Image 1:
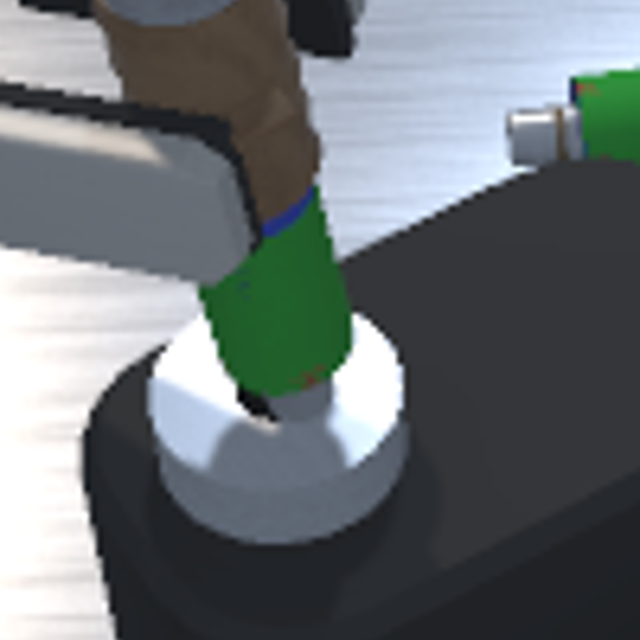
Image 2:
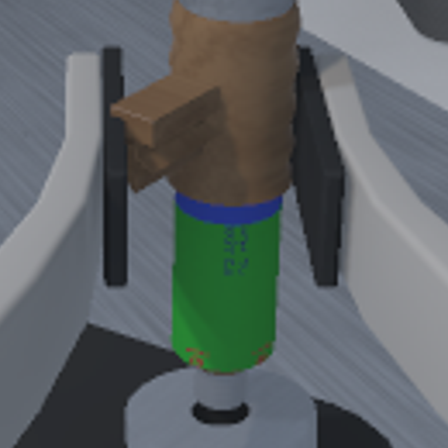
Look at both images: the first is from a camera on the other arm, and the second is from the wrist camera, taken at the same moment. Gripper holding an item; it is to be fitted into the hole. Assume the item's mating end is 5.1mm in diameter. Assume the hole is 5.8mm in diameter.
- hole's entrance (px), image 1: (275, 390)
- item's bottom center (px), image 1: (302, 395)
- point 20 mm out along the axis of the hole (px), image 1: (250, 198)
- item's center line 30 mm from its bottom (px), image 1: (217, 102)
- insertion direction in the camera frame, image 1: [0.02, 0.53, 0.85]
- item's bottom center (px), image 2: (220, 395)
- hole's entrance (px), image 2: (220, 410)
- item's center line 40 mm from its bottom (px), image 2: (235, 19)
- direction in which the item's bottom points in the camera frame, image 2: [0.00, 0.91, 0.42]
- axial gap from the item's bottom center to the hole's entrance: 0.4 mm
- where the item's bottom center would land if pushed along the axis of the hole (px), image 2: (220, 399)
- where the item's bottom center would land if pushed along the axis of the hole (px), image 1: (302, 399)
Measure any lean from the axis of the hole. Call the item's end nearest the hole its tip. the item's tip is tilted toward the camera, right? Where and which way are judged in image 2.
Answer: no
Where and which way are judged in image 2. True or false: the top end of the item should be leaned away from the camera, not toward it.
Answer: True
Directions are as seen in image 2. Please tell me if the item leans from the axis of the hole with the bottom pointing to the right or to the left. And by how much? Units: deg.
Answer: left, 3°
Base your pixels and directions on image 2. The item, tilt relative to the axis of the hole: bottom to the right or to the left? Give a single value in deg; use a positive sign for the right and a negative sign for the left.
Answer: -3
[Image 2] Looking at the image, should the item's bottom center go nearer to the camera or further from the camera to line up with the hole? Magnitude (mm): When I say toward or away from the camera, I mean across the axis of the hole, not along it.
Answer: nearer, 2.2 mm
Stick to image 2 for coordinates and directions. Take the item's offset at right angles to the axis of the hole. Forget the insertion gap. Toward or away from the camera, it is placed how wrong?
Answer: Too far away from the camera
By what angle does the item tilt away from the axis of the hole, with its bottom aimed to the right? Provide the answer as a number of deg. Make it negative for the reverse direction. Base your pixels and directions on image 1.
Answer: 6
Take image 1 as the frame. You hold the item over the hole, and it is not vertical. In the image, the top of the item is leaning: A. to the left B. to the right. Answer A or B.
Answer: A
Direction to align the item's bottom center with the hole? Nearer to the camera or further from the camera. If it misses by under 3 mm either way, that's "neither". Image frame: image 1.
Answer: neither
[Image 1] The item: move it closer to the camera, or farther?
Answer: Farther
